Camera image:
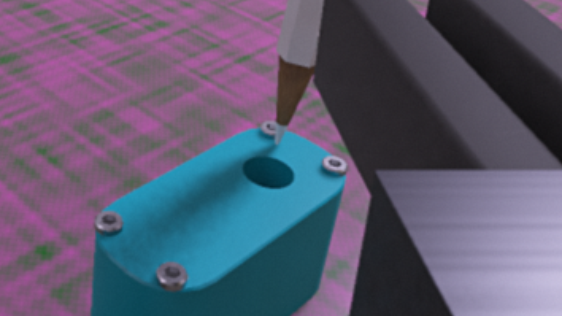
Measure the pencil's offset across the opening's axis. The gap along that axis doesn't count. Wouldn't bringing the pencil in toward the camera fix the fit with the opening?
Yes

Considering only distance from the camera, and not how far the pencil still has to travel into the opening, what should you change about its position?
Move it closer to the camera

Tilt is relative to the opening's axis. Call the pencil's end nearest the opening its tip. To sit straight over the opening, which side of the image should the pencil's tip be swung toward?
Right

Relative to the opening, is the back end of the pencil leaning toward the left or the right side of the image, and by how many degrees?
Toward the right side, 3 degrees

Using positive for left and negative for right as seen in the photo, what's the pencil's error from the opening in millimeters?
-0.8 mm

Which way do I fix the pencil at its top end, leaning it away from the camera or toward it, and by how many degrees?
Toward the camera, 3°
